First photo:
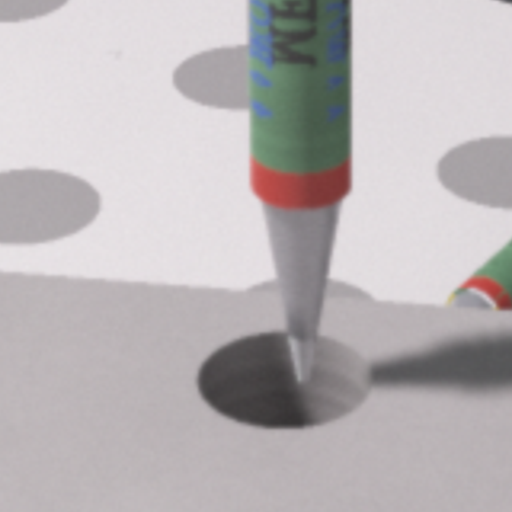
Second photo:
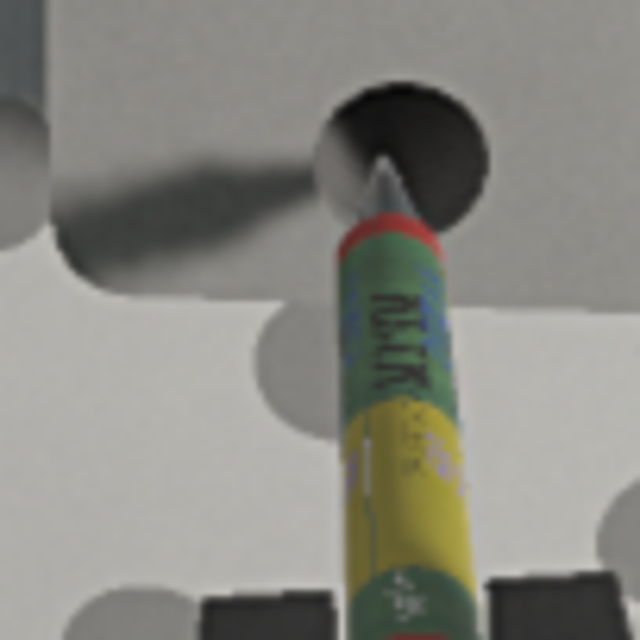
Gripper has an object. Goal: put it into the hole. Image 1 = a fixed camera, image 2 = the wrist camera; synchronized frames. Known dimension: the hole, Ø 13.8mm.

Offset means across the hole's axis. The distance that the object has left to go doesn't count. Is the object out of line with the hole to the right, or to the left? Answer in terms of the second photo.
left
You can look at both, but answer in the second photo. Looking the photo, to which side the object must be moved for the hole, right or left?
Right
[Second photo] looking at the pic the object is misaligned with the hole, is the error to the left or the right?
to the left
